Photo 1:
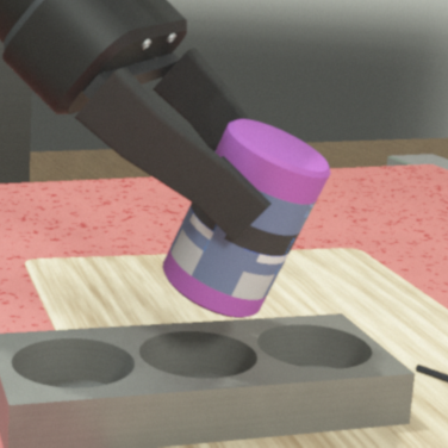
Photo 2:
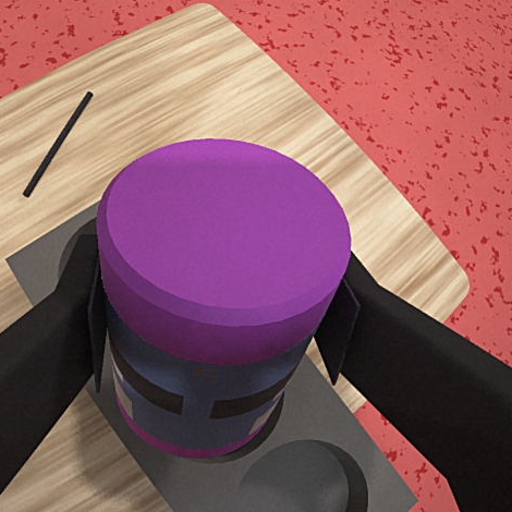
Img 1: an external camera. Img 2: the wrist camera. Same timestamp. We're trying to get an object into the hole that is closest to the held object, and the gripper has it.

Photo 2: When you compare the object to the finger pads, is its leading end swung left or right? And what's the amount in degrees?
1° left
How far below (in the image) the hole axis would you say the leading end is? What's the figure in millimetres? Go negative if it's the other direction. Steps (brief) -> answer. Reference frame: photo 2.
Leading end at [195, 385], hole at [213, 392]
Gap along the axis ≈ 28.4 mm
Pushed straight in, it lands at [188, 390]
Its miss has a component of 2.5 px up in the image
Scale that way ≈ 2.65 px/mm
Offset = 2.5 / 2.65 = 0.9 mm
=> -0.9
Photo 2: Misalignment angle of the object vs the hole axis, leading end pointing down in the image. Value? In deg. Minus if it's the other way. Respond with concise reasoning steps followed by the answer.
Leading end at [195, 385]
50 mm back along its center line: [213, 291]
If it were straight, that would be at [216, 370]
The difference has a component of 82.2 px up in the image
At about 4.48 px/mm, that's 82.2 / 4.48 = 18.3 mm
Its back end leans asin(18.3 / 50) = 21° that way, so its leading end points down in the image
=> +21
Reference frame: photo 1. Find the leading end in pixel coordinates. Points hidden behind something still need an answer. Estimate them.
[210, 288]
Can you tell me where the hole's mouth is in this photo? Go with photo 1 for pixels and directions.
[198, 353]
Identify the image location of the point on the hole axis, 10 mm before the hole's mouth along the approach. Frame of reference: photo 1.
[199, 332]
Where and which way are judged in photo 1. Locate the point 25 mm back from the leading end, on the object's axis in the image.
[232, 242]
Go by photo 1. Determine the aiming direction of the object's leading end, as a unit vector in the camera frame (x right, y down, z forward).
[-0.40, 0.86, 0.32]
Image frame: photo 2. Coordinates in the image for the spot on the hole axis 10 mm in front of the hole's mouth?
[217, 391]
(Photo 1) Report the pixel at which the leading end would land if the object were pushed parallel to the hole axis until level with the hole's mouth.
[206, 346]
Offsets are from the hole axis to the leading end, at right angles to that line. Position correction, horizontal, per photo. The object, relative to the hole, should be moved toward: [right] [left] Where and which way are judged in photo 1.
Left
